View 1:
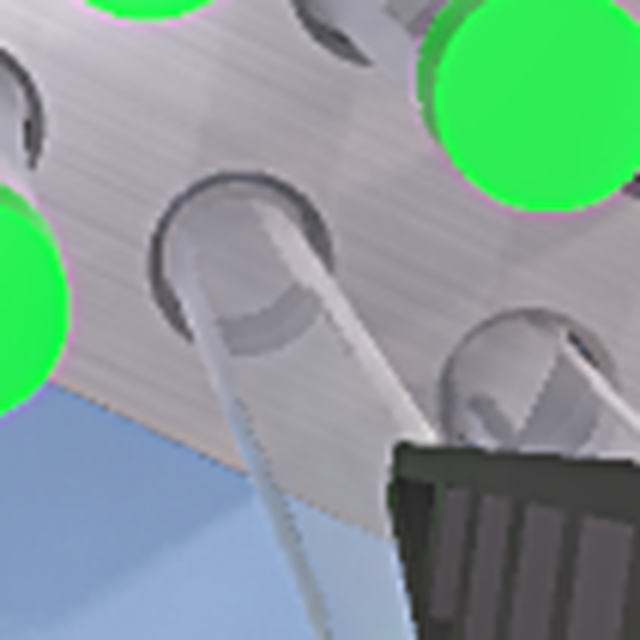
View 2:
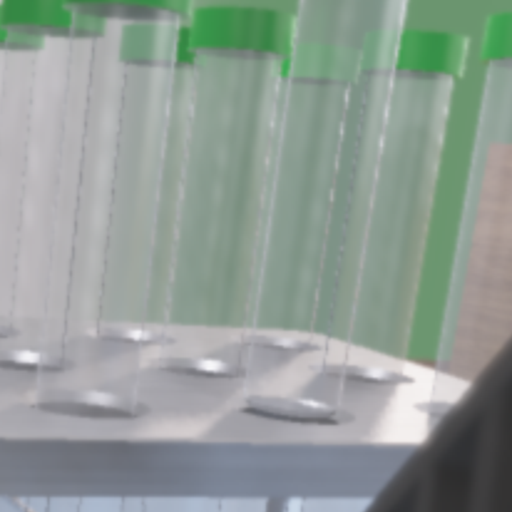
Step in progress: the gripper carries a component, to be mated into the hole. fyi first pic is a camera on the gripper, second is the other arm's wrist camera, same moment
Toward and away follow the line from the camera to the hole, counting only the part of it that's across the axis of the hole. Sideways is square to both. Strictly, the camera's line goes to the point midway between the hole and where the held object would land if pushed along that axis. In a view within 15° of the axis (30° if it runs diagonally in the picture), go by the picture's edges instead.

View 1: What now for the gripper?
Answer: It's lined up and straight, so push it straight in.
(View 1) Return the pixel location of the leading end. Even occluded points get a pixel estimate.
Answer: (239, 264)
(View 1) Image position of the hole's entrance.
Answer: (241, 263)
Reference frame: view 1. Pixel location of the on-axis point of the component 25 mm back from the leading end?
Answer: (282, 347)
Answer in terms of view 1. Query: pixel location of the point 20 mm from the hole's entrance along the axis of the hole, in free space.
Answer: (272, 328)
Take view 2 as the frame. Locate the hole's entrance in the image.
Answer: (290, 409)
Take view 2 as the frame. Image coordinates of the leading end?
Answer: (289, 408)
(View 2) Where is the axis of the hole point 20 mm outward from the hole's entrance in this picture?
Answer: (310, 274)
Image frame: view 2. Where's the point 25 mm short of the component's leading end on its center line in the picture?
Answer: (316, 237)
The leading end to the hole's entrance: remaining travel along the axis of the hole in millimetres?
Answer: 0.2 mm
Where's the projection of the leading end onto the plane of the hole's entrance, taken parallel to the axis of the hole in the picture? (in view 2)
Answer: (289, 409)
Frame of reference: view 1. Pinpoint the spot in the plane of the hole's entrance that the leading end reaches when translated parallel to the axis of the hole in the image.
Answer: (238, 264)
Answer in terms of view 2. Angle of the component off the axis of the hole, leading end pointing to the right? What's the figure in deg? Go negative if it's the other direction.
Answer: -0.3
